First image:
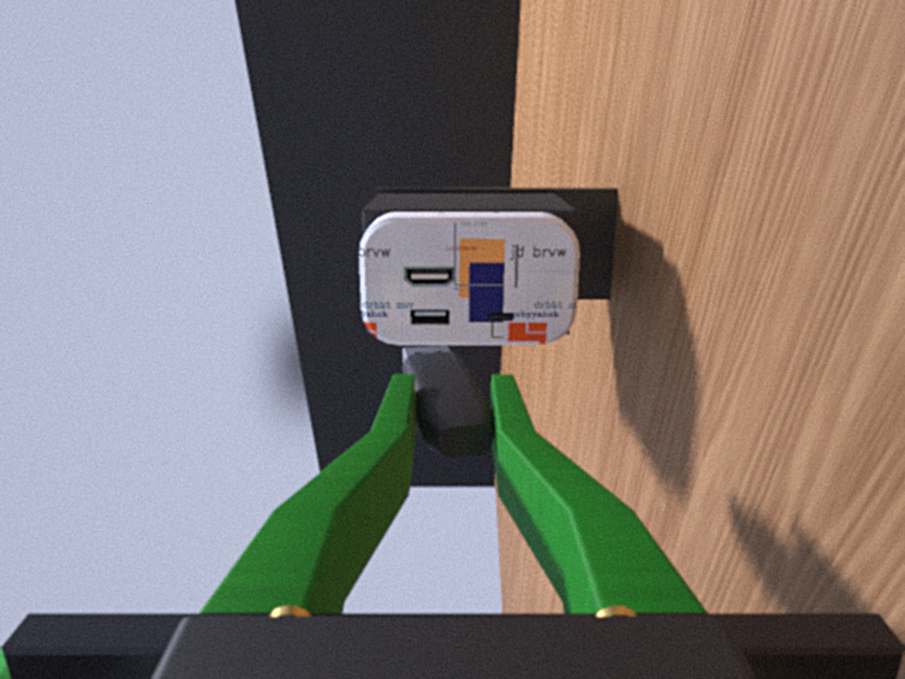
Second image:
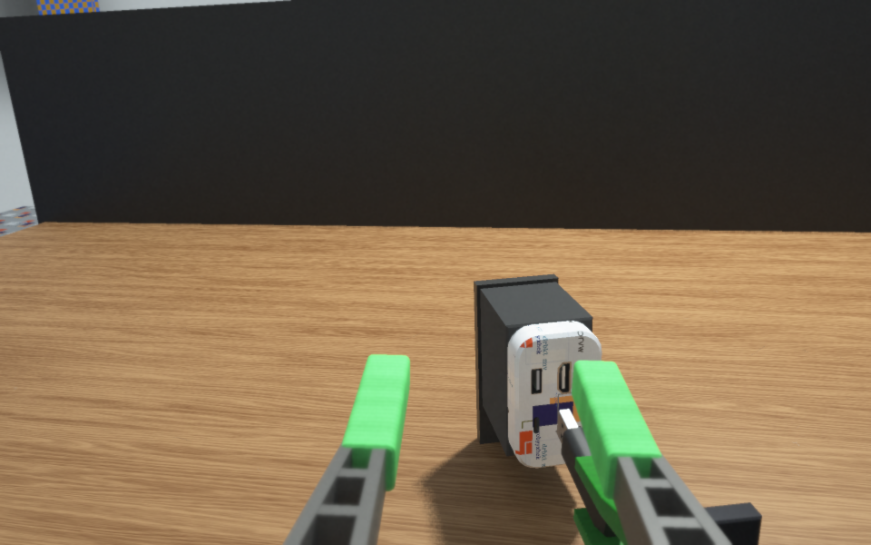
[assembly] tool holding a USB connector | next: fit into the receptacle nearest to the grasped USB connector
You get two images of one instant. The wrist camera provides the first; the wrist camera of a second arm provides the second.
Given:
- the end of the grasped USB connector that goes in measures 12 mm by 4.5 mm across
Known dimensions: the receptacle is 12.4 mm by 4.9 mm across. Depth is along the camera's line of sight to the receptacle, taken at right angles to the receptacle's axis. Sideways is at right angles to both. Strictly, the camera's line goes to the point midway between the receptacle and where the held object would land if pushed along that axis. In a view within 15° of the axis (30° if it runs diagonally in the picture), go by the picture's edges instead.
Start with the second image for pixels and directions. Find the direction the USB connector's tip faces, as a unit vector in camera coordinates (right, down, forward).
[-0.16, -0.47, 0.87]
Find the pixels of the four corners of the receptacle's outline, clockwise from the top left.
[531, 369], [541, 368], [541, 393], [531, 394]
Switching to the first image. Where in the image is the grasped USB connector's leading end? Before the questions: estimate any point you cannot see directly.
[425, 354]
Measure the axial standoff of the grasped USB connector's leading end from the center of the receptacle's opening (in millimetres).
36.0
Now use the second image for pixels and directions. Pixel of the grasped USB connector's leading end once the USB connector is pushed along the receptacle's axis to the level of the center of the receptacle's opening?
[536, 381]
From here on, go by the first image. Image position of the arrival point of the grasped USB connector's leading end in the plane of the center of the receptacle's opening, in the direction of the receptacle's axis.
[429, 317]
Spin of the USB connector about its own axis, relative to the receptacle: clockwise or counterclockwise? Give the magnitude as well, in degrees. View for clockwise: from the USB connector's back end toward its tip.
0°
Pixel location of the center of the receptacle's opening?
[429, 317]
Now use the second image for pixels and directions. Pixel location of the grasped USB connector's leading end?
[562, 421]
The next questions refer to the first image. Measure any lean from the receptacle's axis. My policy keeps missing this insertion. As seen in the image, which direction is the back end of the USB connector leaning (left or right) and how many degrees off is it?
Right, 11 degrees
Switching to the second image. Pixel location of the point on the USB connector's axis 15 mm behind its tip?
[575, 446]
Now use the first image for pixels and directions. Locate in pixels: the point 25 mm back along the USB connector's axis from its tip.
[441, 388]
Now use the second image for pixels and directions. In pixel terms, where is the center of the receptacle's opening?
[536, 381]
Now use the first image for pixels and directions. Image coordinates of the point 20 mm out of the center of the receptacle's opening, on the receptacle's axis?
[427, 335]
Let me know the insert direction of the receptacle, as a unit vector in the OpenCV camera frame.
[0.00, -0.30, 0.96]
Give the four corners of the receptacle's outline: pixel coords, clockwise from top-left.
[410, 309], [449, 309], [449, 324], [410, 324]
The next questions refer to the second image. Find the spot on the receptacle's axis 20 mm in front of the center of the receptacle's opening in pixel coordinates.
[550, 402]
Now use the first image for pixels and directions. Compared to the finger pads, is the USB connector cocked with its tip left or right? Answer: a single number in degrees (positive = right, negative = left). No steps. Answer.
-11
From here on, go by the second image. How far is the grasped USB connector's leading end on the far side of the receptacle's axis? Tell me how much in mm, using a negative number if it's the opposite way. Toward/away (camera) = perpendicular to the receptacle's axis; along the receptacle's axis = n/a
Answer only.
-0.1
